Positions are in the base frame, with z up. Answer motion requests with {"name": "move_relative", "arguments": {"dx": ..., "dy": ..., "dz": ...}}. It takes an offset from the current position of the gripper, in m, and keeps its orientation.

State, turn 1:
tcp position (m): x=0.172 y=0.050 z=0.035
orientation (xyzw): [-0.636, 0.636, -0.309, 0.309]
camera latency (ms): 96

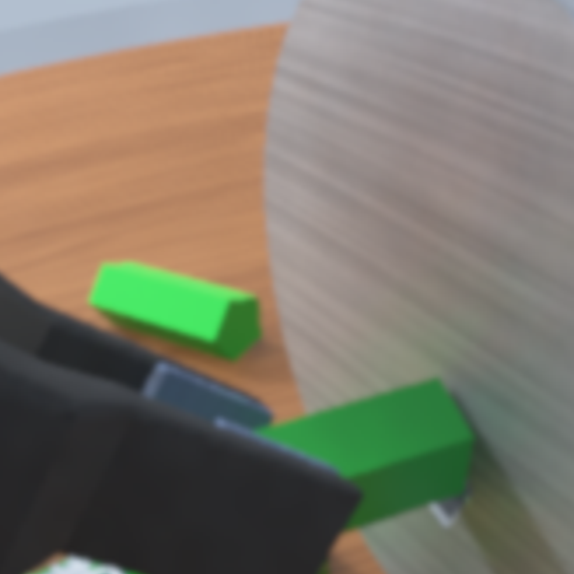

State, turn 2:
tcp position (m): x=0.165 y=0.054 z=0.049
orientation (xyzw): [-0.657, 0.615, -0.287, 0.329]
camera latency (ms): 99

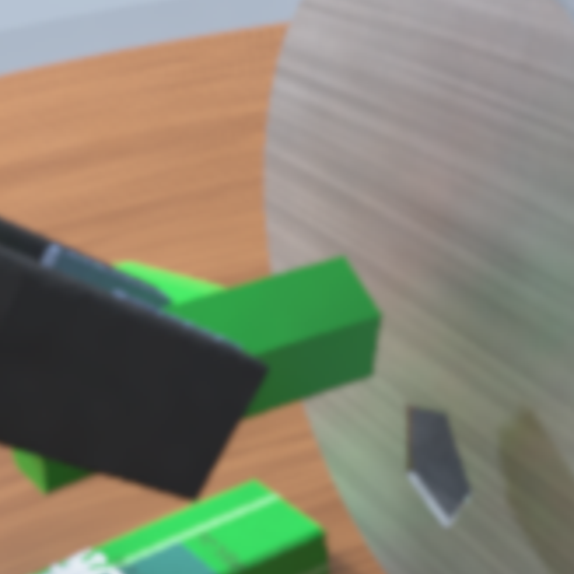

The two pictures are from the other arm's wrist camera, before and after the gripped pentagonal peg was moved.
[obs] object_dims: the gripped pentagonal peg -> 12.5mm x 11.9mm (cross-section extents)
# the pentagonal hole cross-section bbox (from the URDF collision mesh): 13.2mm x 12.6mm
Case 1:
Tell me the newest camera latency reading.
99 ms
